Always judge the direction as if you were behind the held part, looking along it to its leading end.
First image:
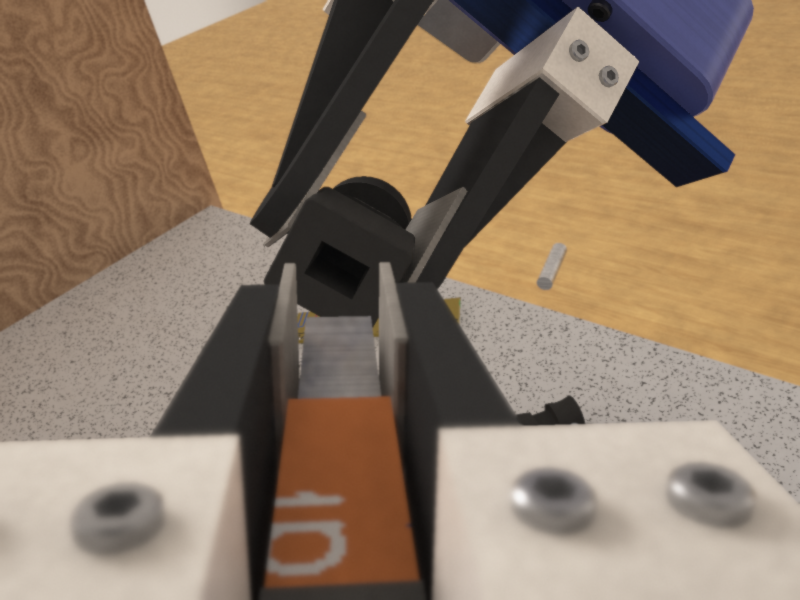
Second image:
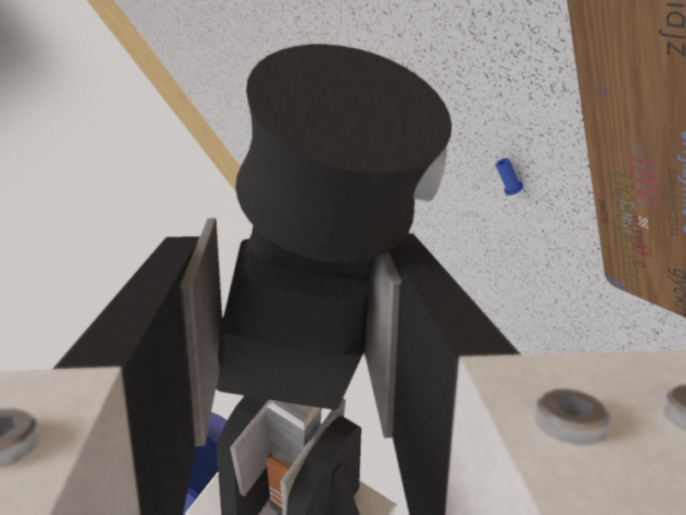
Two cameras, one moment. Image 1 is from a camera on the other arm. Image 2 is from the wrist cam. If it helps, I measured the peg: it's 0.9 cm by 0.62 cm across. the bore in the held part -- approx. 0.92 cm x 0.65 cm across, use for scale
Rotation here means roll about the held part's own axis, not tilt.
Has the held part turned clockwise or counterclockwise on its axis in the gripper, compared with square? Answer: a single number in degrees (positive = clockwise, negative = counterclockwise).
+8
